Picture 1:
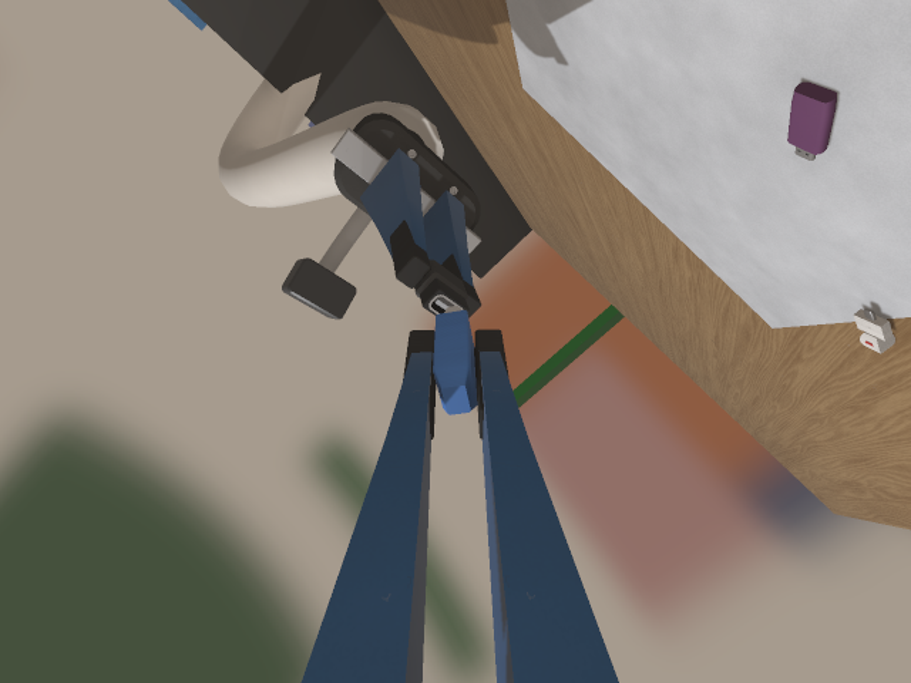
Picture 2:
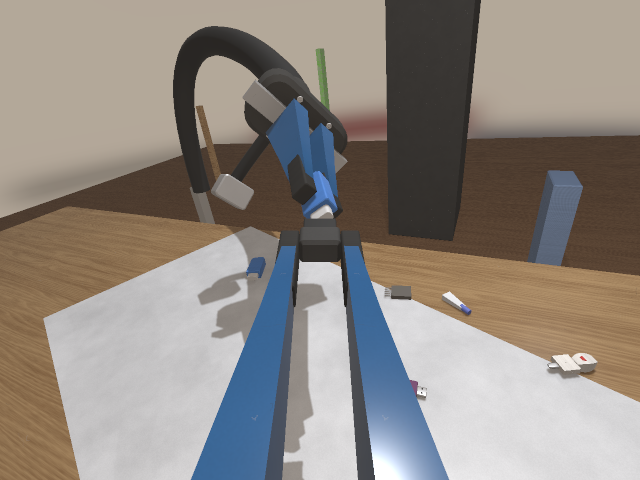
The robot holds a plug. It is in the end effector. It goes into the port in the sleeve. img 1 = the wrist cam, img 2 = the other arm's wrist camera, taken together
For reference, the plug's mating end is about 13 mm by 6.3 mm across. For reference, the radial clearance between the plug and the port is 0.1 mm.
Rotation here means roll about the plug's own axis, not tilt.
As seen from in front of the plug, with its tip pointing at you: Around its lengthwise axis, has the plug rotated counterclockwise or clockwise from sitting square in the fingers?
clockwise
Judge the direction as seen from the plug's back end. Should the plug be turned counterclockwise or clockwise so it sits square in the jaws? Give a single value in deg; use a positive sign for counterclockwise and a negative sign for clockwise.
-10
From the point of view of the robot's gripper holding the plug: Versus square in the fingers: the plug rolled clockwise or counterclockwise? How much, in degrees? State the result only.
10° counterclockwise
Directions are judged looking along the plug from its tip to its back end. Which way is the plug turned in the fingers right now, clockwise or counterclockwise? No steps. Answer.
clockwise
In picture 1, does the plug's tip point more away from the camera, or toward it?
away
